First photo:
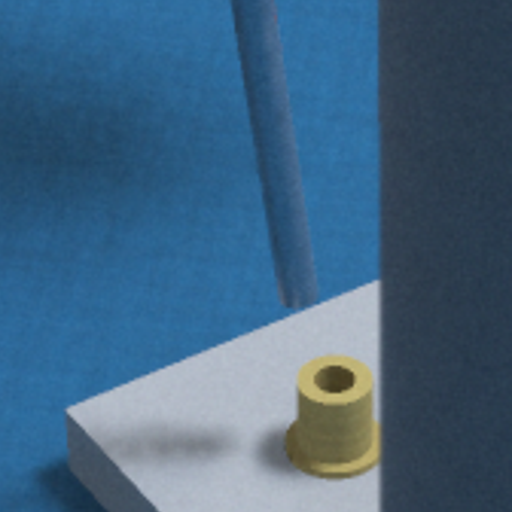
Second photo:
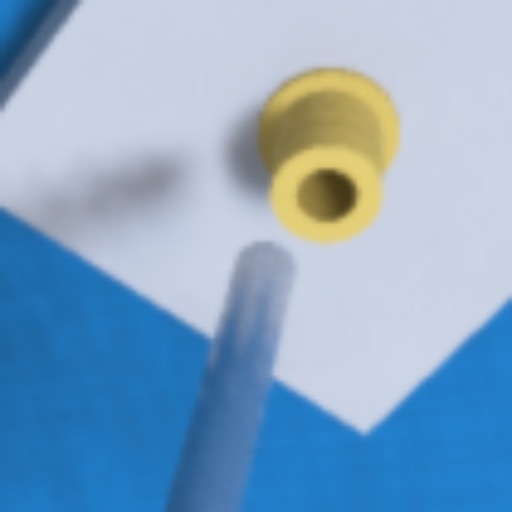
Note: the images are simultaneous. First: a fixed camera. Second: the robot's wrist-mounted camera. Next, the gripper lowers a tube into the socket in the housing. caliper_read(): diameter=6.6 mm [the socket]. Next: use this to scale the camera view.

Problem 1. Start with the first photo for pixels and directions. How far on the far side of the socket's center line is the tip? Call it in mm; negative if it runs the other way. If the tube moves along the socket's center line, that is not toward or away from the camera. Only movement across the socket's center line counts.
2.5
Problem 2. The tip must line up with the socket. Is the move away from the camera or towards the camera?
towards
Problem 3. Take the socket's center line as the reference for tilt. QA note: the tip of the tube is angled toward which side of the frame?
Right
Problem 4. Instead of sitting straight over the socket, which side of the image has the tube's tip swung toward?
Right
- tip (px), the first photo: (298, 295)
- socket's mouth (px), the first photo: (334, 379)
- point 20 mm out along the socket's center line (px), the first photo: (333, 281)
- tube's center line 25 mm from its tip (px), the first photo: (278, 167)
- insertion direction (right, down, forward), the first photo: [-0.06, 0.72, 0.69]
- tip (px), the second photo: (265, 267)
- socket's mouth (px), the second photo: (326, 195)
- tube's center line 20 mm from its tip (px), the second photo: (234, 386)
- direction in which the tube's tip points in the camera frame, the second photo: [0.22, -0.67, 0.71]
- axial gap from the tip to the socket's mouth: 15.1 mm
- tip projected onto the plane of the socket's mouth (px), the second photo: (270, 191)
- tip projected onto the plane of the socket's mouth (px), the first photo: (299, 369)
